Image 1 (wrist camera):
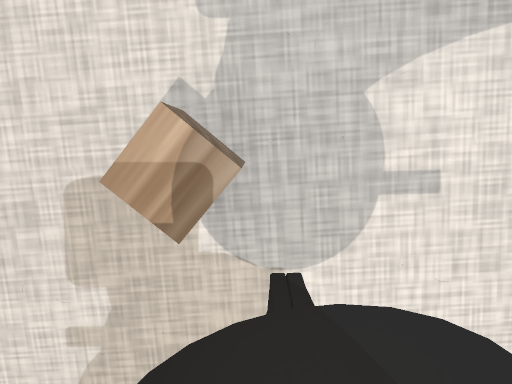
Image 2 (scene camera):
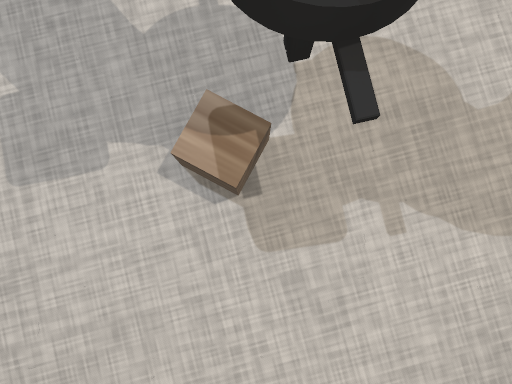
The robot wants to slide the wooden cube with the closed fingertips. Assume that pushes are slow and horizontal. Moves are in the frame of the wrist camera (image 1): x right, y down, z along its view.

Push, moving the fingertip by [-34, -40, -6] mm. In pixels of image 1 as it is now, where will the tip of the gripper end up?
[205, 191]

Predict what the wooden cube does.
It slides along with almost no turn.
